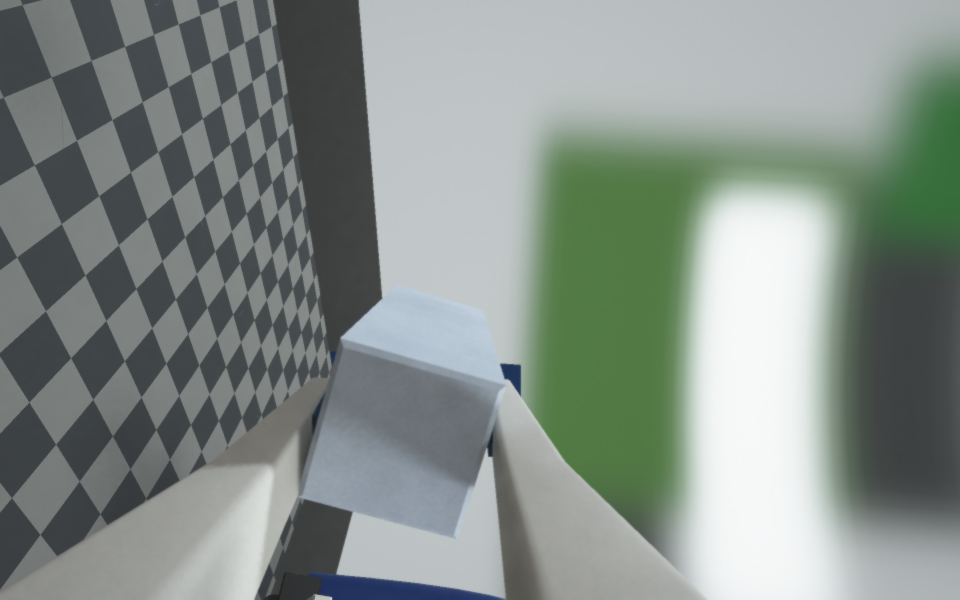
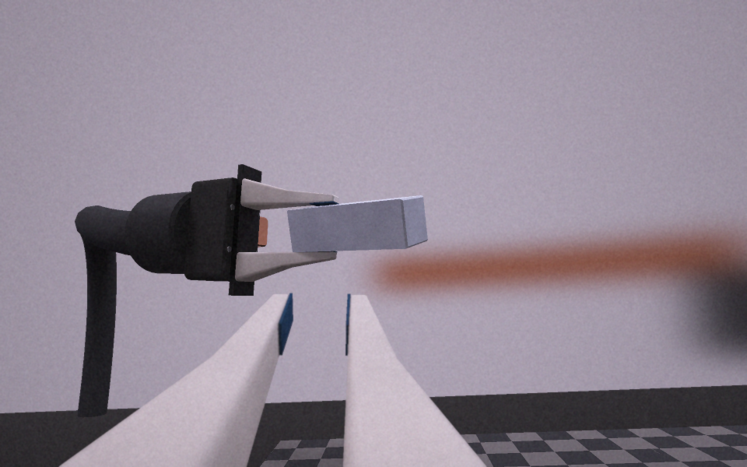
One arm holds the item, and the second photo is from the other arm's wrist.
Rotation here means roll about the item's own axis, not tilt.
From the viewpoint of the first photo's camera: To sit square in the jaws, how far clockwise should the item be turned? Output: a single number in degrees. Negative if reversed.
-16
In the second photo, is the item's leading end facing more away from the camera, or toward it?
toward
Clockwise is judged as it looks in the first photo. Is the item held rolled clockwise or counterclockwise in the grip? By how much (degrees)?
16 deg clockwise
